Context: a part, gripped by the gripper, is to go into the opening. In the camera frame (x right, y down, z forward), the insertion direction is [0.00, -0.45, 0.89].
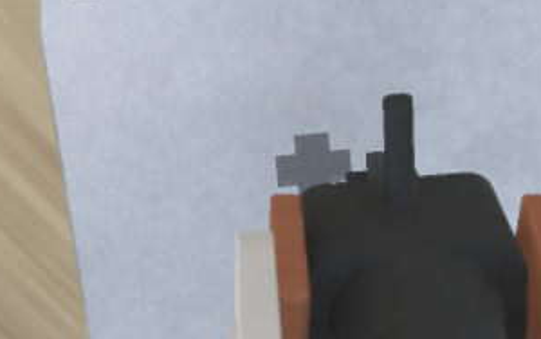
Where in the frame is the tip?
x=379, y=180
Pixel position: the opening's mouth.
x=313, y=168
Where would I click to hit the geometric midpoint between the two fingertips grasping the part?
x=402, y=274
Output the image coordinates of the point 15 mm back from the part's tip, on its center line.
x=398, y=249
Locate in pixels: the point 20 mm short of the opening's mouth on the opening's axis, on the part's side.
x=328, y=255
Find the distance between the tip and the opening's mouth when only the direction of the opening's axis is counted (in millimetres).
10.0
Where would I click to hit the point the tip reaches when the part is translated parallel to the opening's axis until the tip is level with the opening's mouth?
x=369, y=141
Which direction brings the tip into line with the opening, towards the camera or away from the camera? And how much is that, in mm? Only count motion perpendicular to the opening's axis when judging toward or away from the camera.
1.6 mm away
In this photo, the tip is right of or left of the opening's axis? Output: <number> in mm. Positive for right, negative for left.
6.2
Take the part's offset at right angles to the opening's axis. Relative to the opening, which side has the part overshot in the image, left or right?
Right
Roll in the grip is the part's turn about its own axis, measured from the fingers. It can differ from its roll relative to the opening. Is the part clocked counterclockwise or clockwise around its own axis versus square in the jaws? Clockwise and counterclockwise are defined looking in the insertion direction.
counterclockwise
